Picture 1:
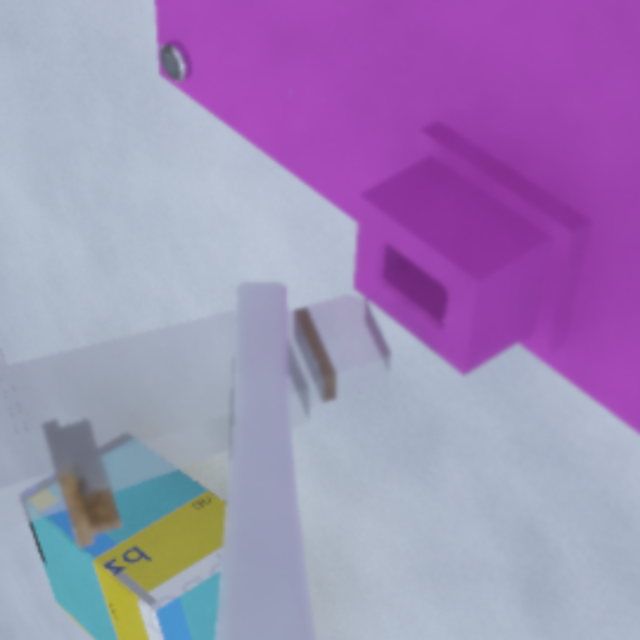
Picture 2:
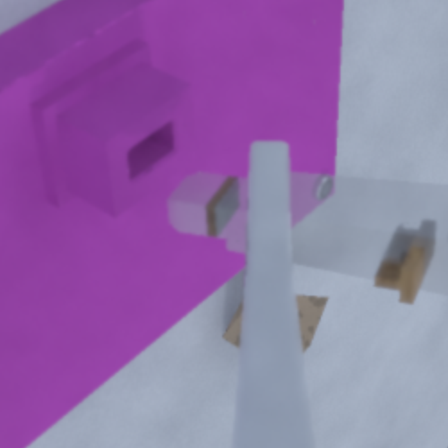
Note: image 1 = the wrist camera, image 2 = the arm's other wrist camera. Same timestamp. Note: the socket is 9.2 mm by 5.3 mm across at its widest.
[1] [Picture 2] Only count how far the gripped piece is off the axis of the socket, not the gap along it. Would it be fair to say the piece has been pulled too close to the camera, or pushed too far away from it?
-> pulled
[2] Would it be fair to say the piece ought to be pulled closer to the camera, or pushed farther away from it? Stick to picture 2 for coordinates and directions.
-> pushed
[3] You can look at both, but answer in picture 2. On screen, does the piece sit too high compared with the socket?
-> No
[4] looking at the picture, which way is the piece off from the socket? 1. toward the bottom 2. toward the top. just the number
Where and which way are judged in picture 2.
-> 1
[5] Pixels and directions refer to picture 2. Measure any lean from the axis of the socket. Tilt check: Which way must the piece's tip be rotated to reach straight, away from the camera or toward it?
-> The tip must be rotated 11° away from the camera.
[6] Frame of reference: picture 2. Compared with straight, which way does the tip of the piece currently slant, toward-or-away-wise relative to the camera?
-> Toward the camera
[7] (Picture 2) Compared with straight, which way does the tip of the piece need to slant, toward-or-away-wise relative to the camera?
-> Away from the camera
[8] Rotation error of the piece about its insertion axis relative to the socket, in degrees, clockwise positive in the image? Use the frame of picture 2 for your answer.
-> +8
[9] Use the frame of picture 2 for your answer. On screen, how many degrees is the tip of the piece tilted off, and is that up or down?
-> 18°, down
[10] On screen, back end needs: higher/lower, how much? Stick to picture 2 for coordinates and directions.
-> Lower, 18°
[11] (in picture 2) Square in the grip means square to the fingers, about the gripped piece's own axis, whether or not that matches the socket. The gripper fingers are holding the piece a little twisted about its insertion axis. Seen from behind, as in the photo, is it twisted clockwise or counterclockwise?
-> Clockwise
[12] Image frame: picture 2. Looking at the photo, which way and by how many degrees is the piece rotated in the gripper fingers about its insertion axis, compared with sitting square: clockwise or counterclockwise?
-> clockwise, 11°
